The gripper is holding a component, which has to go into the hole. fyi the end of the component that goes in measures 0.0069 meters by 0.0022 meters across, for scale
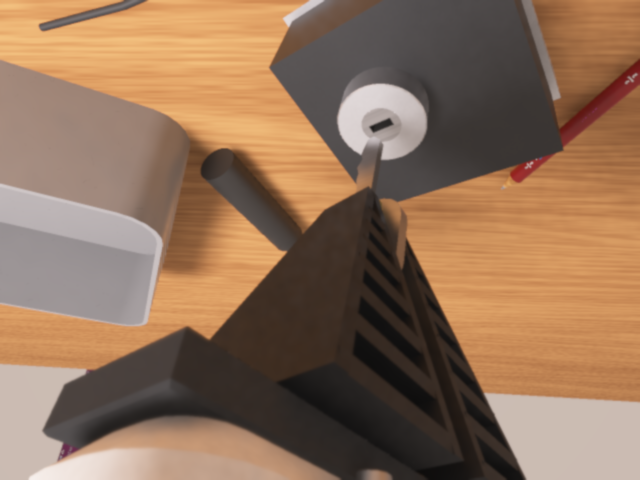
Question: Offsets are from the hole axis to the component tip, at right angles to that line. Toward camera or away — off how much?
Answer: 2.5 mm toward the camera.
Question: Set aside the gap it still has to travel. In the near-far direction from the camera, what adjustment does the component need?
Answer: Move it farther from the camera.
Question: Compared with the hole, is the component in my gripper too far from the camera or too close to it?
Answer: It's too close to the camera.
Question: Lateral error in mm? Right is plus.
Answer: -1.6 mm
